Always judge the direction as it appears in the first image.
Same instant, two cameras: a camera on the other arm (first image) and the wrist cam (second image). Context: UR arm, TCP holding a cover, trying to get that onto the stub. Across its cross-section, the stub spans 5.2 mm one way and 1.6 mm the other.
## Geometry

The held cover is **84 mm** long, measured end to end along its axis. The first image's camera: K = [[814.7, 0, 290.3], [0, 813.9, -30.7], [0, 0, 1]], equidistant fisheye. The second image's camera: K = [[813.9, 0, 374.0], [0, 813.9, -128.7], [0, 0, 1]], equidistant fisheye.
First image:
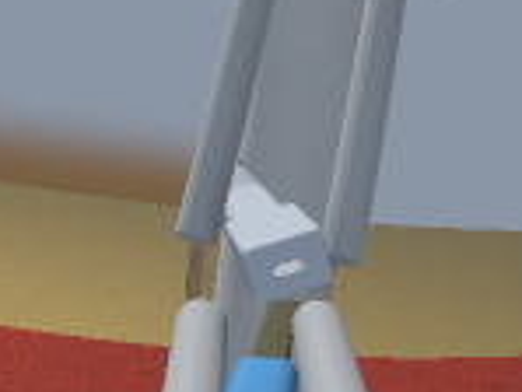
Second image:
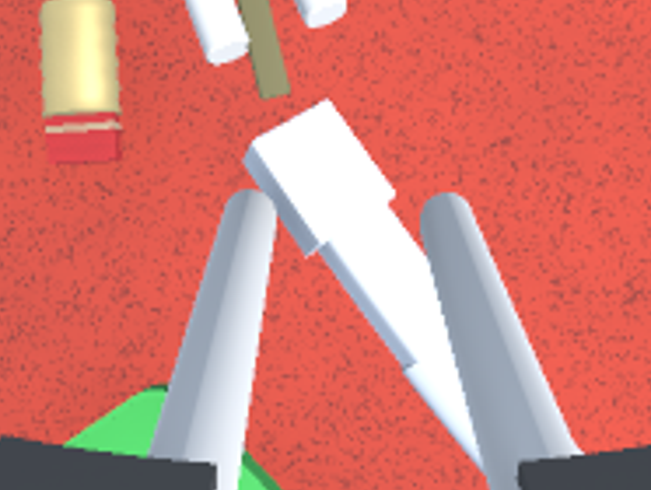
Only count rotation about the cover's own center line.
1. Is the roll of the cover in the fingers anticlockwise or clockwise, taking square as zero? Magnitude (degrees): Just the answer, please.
15.9° anticlockwise
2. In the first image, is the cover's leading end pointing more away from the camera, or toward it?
toward
